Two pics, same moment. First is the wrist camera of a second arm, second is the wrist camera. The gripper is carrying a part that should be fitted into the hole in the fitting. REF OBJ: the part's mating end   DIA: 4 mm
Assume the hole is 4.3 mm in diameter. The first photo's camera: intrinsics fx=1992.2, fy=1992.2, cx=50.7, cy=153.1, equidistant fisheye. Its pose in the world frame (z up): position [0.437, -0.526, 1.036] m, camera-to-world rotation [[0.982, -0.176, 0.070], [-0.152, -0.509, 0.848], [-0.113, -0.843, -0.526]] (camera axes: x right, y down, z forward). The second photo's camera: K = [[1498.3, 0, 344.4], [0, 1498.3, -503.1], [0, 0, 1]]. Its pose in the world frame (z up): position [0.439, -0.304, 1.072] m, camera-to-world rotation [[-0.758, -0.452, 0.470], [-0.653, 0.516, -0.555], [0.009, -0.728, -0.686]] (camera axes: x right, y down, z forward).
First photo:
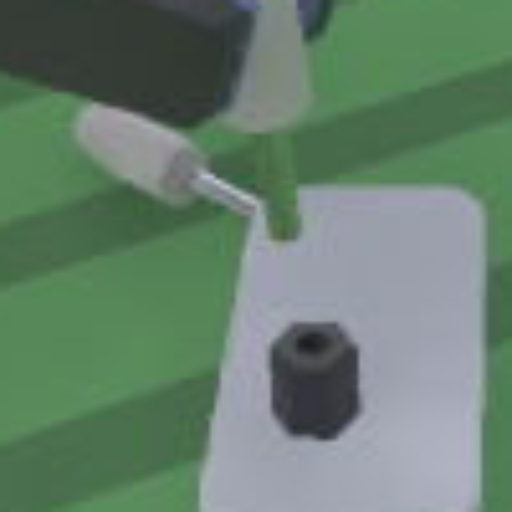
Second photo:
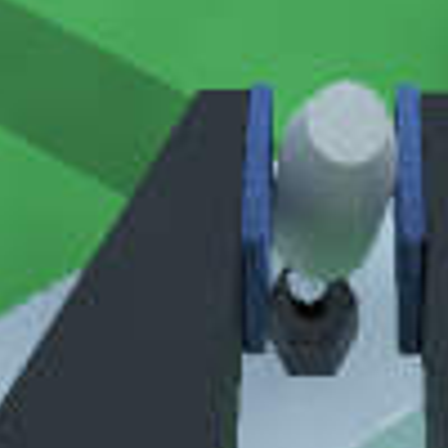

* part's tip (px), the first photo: (287, 235)
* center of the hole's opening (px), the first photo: (313, 343)
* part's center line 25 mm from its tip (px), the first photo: (254, 49)
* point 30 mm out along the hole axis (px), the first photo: (302, 123)
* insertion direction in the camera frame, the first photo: [0.11, 0.84, 0.53]
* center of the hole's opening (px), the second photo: (311, 299)
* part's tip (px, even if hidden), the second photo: (307, 282)
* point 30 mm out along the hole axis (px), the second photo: (309, 188)
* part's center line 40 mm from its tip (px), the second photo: (346, 130)
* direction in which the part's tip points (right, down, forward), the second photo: [-0.10, 0.69, 0.71]
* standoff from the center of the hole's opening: 14 mm
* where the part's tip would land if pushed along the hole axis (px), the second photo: (308, 329)
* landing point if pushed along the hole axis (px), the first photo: (292, 334)

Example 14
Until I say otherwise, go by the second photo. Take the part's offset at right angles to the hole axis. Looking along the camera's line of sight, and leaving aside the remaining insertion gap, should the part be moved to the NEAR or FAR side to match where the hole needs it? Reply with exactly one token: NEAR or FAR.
FAR

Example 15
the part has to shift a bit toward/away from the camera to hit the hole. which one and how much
away, 3 mm

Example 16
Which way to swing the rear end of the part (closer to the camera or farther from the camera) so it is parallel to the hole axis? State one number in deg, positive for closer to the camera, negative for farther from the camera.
-3

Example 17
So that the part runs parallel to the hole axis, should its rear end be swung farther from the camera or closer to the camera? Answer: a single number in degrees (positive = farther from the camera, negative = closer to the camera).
+3

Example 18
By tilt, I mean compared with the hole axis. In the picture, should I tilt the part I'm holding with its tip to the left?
No

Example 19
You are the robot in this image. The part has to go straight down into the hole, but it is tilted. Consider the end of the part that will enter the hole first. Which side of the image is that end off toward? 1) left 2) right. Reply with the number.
1
